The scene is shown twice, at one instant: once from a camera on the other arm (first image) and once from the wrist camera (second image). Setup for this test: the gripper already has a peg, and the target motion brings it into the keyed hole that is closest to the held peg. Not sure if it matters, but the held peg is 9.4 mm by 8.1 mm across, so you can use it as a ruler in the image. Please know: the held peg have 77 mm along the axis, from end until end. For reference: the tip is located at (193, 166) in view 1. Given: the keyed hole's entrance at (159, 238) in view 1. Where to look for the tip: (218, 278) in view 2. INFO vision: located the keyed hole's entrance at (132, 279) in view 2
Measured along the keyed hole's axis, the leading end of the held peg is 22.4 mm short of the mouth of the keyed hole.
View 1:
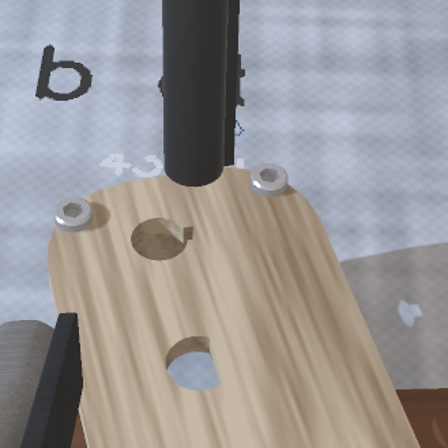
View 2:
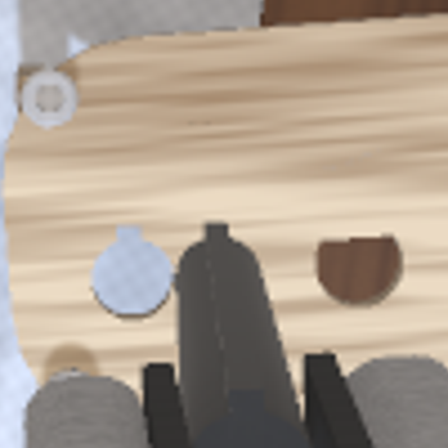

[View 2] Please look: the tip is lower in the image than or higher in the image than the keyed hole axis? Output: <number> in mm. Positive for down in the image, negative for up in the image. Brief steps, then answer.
Tip at (218, 278), keyed hole at (132, 279)
Gap along the axis ≈ 22.4 mm
Pushed straight in, it lands at (203, 245)
Its miss has a component of 33.9 px up in the image
Scale that way ≈ 9.6 px/mm
Offset = 33.9 / 9.6 = 3.5 mm
=> -3.5
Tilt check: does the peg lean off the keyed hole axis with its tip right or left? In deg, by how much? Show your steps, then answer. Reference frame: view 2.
Tip at (218, 278)
50 mm back along its center line: (236, 386)
If it were straight, that would be at (265, 384)
The difference has a component of 29.5 px left
At about 13.79 px/mm, that's 29.5 / 13.79 = 2.1 mm
Its rear end leans asin(2.1 / 50) = 2° that way, so its tip points right
=> Right, 2°
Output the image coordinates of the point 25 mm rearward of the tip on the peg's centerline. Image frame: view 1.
(195, 18)
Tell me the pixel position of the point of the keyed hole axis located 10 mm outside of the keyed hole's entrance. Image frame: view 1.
(159, 193)
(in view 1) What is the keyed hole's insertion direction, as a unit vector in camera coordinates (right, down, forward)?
[-0.04, 0.73, 0.68]
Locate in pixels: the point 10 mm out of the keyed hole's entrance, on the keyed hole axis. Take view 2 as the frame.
(135, 295)
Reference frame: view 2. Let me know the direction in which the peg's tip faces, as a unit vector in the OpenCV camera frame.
[0.03, -0.06, 1.00]
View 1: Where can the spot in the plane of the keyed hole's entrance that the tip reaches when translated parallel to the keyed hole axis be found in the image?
(191, 272)
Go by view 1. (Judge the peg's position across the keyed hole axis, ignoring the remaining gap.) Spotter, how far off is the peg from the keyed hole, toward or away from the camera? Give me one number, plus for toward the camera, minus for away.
+6.6 mm
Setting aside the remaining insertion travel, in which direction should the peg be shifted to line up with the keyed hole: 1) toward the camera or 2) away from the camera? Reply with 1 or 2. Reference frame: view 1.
2
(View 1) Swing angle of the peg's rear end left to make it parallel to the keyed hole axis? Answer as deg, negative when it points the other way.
-1
